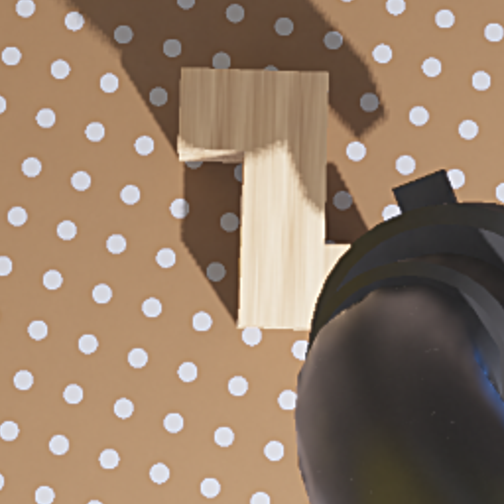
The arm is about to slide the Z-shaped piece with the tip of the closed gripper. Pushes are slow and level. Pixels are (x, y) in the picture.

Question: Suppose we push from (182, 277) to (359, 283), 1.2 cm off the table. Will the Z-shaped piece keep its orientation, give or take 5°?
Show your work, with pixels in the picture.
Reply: In the picture, it goes mostly right.
The center of mass is at (282, 202).
The push's line passes below the center of mass.
Pushing right, below the center of mass, turns it counterclockwise.
Answer: No
